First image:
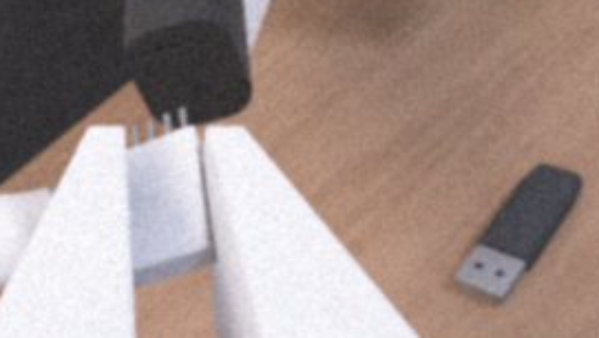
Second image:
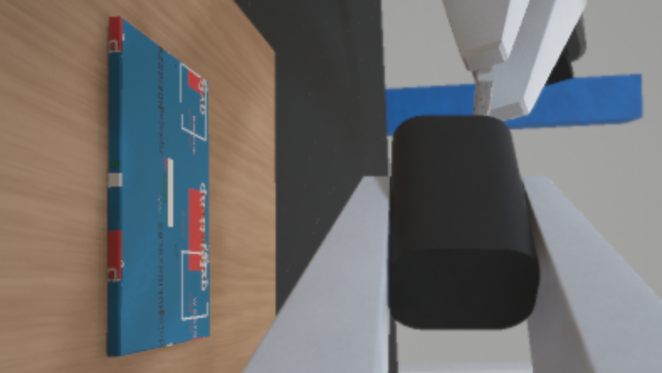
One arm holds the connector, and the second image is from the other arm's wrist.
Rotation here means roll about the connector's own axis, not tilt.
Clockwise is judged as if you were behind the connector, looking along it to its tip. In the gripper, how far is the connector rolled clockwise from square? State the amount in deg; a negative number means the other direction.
-25
